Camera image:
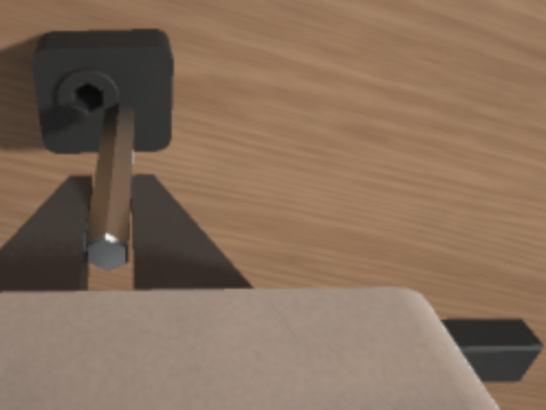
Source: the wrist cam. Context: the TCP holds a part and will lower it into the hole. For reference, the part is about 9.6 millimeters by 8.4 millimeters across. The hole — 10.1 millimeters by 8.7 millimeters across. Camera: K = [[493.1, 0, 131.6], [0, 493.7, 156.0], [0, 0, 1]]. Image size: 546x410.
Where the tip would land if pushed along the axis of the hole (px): (119, 98)
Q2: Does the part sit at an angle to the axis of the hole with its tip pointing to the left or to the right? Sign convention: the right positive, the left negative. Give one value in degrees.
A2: 3
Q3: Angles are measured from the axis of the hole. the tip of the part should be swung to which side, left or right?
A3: left
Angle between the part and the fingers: 3 degrees
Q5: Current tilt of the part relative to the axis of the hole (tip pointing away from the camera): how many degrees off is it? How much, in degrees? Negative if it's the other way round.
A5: 3
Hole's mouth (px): (87, 98)
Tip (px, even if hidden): (119, 116)
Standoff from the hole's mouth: 10.4 mm
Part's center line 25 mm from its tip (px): (115, 164)
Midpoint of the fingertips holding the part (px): (111, 184)
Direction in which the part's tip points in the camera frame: [0.02, -0.54, 0.84]
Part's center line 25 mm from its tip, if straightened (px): (119, 168)
